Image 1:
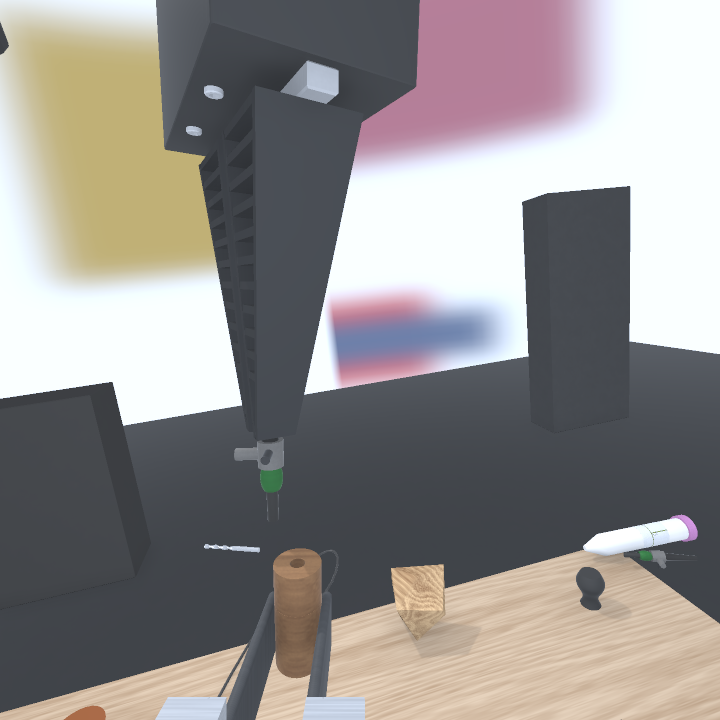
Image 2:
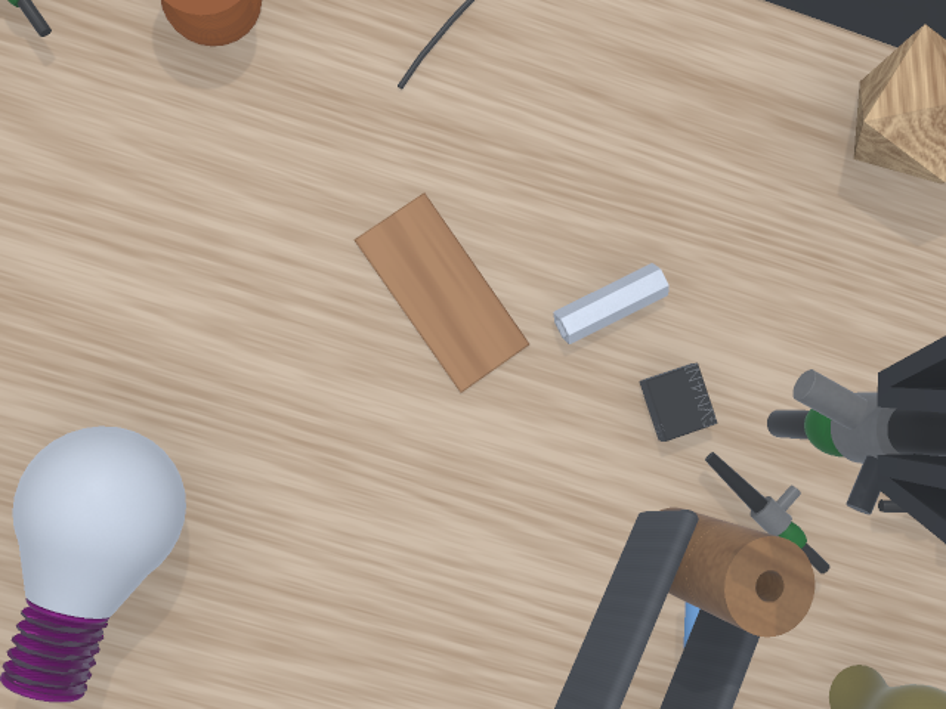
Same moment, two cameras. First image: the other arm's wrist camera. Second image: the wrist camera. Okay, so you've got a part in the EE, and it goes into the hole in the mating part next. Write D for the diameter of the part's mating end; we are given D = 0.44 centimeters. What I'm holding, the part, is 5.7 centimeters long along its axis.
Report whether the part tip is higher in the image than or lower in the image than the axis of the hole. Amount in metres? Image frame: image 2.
0.0252 m higher

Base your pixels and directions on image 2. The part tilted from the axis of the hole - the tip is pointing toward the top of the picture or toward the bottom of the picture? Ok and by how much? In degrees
1 degree down
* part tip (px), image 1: x=273, y=519
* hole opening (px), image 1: x=297, y=562
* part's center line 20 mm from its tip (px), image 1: x=271, y=469
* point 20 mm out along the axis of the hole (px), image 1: x=296, y=506
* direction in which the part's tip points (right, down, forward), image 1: [0.01, 0.99, 0.15]
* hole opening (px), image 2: x=770, y=586
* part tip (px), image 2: x=778, y=423
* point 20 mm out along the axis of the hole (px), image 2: x=844, y=615
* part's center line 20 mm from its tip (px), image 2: x=854, y=427
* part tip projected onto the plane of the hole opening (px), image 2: x=771, y=422
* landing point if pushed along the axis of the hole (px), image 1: x=273, y=524

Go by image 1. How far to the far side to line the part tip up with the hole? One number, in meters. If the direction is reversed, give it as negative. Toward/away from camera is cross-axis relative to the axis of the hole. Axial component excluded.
-0.0246

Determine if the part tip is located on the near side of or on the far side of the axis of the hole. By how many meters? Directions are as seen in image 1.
0.0246 m to the far side
